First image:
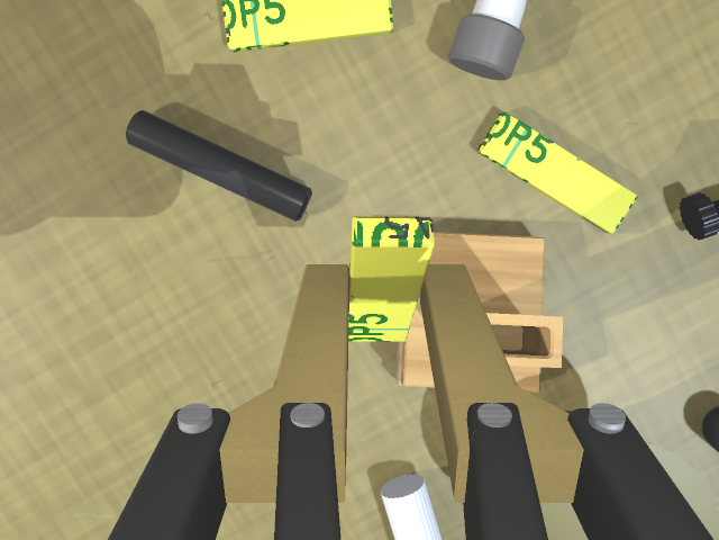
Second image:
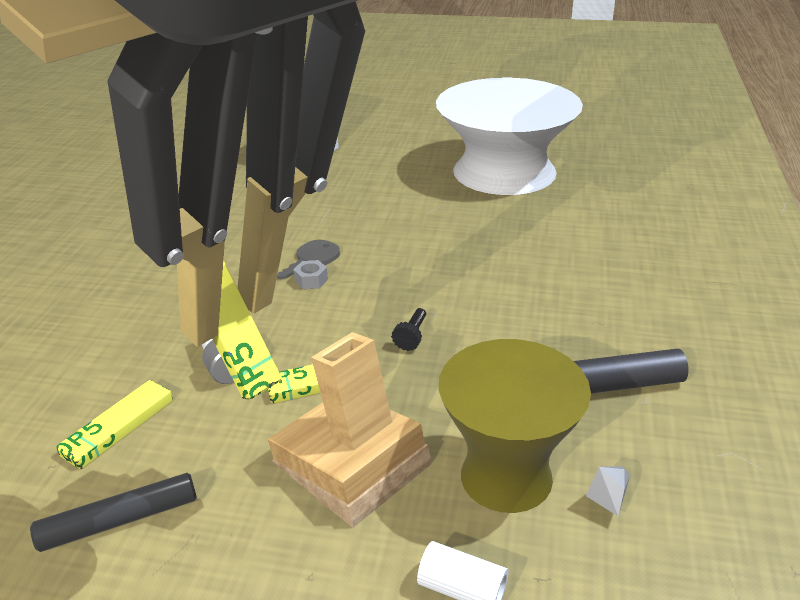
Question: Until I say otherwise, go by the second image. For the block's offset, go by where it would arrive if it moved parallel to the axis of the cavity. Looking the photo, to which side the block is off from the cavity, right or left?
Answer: Left
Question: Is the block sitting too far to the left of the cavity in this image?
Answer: Yes
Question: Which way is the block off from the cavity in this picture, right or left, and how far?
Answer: Left, 31.7 mm
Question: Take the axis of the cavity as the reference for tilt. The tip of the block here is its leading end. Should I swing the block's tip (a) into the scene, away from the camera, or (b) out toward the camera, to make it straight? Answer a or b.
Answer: a
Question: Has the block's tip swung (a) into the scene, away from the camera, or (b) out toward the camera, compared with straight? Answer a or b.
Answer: b
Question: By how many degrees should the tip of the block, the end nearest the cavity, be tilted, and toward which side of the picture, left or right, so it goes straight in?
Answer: 11° to the left
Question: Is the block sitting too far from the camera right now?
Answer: No
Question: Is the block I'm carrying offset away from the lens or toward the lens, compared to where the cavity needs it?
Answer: It's offset toward the lens.
